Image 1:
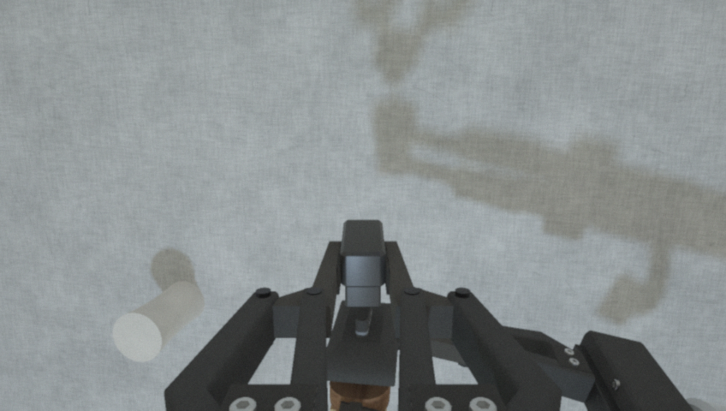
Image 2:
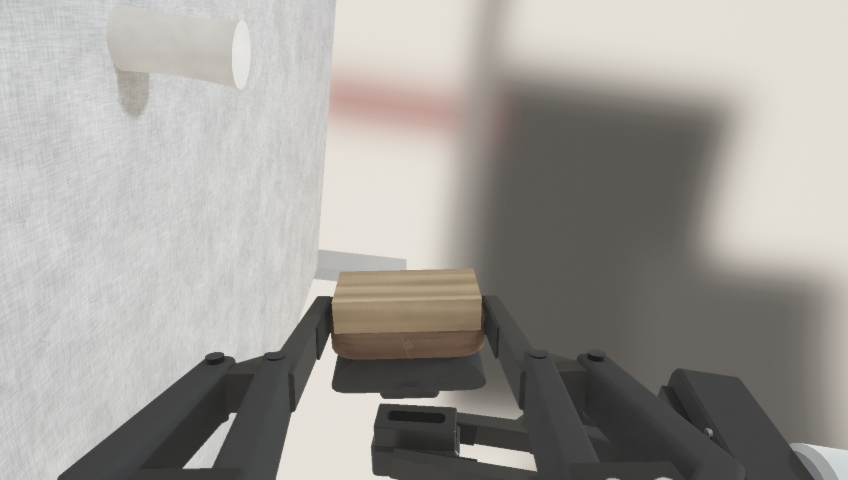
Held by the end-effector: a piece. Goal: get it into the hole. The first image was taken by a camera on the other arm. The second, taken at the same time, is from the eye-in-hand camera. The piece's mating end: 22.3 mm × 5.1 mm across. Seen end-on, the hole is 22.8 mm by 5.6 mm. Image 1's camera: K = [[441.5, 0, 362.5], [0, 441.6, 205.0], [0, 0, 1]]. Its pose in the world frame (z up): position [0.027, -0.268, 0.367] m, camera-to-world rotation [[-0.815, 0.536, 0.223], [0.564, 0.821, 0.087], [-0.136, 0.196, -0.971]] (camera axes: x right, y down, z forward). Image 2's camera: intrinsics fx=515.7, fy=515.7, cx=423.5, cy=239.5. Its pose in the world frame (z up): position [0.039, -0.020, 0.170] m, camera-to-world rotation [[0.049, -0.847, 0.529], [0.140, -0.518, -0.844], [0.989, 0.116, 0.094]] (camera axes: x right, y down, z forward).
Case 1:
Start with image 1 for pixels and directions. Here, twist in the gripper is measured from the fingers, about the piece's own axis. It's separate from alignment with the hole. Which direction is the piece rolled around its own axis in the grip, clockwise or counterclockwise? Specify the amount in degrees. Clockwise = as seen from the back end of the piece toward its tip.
0°
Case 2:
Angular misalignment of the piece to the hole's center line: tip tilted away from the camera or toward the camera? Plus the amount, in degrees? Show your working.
Tip at [364, 306]
30 mm back along its center line: [364, 362]
If it were straight, that would be at [364, 362]
The difference has a component of 0.0 px away from the camera
At about 1.49 px/mm, that's 0.0 / 1.49 = 0.0 mm
Its back end leans asin(0.0 / 30) = 0° that way
So: 0°
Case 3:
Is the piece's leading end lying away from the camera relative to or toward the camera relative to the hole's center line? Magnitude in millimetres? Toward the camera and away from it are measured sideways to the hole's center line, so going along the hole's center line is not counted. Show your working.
Image 1: tip at [364, 306], hole at [363, 286]
Image 2: tip at [409, 394], hole at [415, 416]
Let g be the gap along the axis, d the offset away from image 1's camera, and s the offset to the right in image 1
s ≈ 0.7 mm
In image 1 it looks 8.5 mm out along the axis: 0.86 g - 0.51 d = 8.5
In image 2 it looks -2.2 mm across the axis (right is positive): -0.99 d - 0.12 s = -2.2
Solving: g = 11.2 mm, d = 2.1 mm
So: away, 2.1 mm
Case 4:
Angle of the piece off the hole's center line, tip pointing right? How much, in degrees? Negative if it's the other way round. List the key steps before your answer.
Tip at [364, 306]
30 mm back along its center line: [364, 362]
If it were straight, that would be at [364, 362]
The difference has a component of 0.0 px left
At about 2.18 px/mm, that's 0.0 / 2.18 = 0.0 mm
Its back end leans asin(0.0 / 30) = 0° that way
So: 0
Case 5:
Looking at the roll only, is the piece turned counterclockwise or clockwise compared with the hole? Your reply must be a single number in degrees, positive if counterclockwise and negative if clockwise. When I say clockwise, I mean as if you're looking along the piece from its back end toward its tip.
7
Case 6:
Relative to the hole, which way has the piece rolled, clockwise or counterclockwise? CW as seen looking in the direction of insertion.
counterclockwise
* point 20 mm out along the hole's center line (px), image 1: [363, 326]
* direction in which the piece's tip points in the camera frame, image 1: [0.00, -0.94, -0.35]
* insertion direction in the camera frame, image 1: [0.00, -0.94, -0.35]
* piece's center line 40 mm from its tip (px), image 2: [407, 301]
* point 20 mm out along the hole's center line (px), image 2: [415, 374]
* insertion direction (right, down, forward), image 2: [0.01, 0.92, 0.38]
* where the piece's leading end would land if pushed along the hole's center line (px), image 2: [410, 417]
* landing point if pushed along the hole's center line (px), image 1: [364, 283]
